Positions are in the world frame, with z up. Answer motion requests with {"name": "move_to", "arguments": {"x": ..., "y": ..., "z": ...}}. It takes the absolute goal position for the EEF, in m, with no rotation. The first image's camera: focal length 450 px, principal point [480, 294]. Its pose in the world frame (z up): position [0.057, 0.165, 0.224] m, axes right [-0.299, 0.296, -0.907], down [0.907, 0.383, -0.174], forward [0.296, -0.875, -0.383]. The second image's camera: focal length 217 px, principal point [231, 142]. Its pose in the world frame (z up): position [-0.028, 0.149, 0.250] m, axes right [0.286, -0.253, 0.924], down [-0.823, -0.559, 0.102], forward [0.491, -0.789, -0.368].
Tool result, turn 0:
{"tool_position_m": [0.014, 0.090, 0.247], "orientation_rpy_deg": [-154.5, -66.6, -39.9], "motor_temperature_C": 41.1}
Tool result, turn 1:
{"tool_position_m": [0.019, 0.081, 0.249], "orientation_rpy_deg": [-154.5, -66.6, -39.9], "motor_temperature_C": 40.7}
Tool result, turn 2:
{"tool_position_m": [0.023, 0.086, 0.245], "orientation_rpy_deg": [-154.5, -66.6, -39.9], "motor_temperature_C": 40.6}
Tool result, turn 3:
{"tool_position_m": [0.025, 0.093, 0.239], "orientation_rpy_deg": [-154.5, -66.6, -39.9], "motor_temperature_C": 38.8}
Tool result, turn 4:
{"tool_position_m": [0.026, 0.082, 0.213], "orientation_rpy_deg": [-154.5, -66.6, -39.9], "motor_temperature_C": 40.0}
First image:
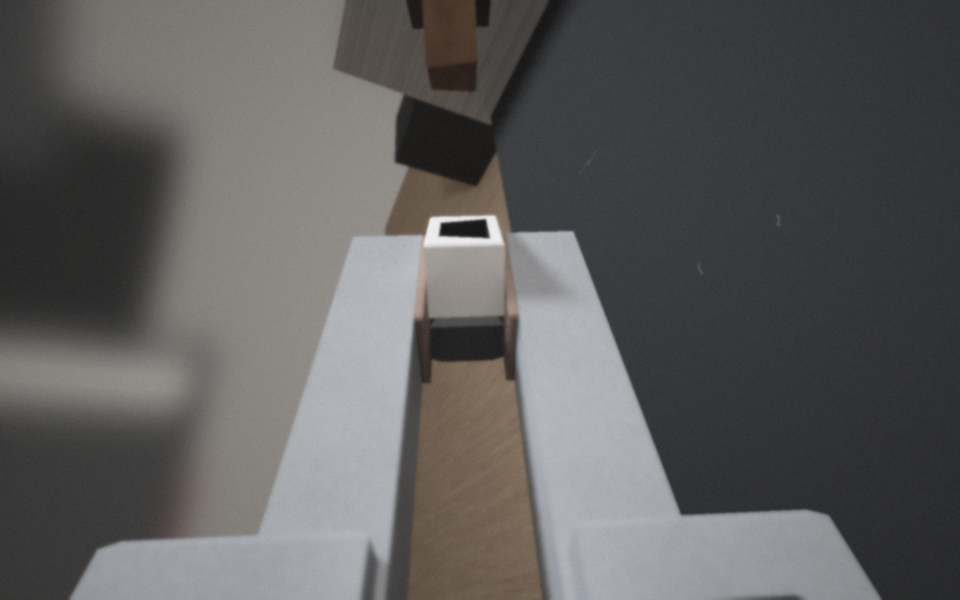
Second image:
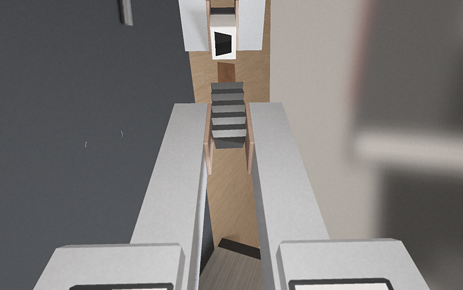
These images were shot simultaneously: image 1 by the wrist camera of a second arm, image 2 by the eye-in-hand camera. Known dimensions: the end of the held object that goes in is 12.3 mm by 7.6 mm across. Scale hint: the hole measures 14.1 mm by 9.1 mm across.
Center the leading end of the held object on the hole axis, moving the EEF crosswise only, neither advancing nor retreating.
{"name": "move_to", "arguments": {"x": 0.025, "y": 0.080, "z": 0.212}}

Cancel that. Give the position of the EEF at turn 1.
[0.019, 0.081, 0.249]
